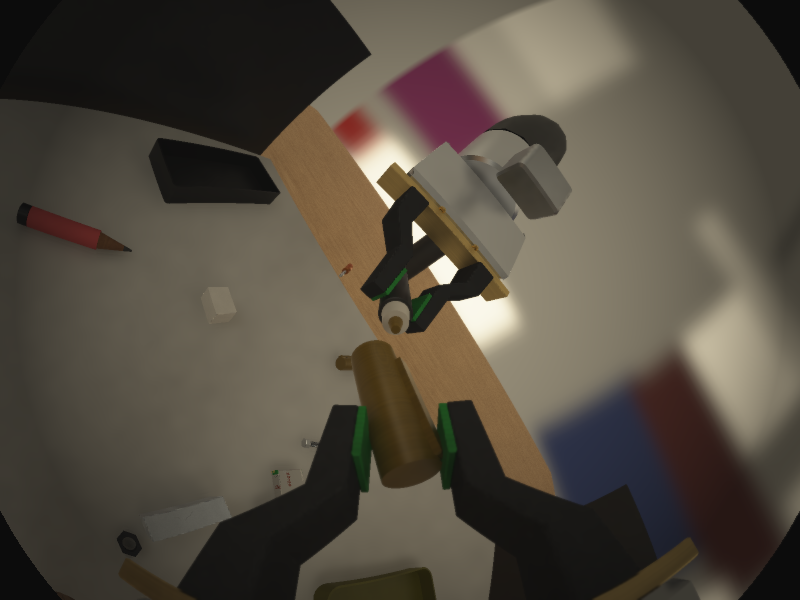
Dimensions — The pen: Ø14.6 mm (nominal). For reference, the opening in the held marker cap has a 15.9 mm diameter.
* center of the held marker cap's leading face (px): (372,357)
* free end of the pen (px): (395,329)
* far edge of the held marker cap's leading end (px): (371,373)
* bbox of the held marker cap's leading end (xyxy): [350, 339, 394, 373]
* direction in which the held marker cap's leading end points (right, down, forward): [-0.28, -0.48, 0.83]
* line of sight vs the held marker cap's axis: 42°
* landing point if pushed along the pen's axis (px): (375,340)
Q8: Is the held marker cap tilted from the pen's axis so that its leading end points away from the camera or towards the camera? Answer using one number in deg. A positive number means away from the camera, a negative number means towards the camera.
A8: -9
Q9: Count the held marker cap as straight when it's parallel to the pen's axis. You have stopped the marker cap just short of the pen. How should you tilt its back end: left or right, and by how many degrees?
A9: Left, 16°
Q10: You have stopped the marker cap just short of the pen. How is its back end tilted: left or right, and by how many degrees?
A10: Right, 16°
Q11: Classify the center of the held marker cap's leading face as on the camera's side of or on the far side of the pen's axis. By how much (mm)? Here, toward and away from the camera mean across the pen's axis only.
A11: 6.2 mm to the far side
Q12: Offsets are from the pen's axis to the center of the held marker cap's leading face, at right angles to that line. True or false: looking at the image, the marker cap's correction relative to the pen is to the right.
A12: True
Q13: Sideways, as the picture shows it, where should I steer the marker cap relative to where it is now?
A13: Further right
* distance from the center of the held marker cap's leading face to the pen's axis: 11.2 mm
